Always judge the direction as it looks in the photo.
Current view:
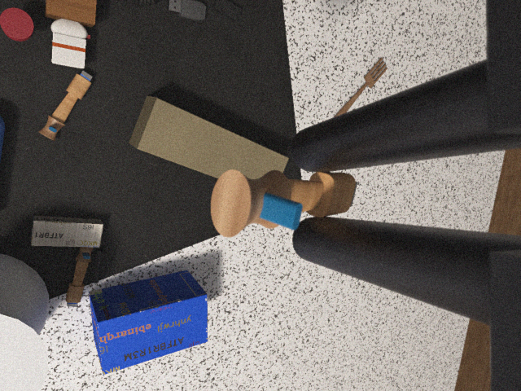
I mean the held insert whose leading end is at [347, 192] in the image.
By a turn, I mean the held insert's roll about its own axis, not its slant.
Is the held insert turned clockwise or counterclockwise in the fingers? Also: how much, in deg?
Clockwise, 16 deg
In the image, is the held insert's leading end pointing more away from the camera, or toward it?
Away
